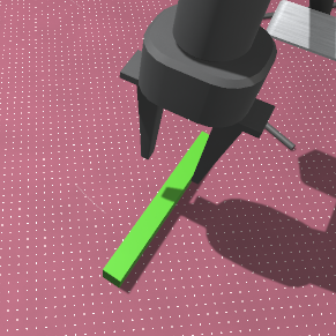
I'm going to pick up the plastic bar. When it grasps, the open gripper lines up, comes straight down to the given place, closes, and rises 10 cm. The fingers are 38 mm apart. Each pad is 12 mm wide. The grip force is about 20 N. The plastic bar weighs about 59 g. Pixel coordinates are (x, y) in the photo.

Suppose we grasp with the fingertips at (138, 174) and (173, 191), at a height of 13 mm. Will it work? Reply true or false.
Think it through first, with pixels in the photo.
Way in: a finger hits the plastic bar at (173, 191).
Answer: false
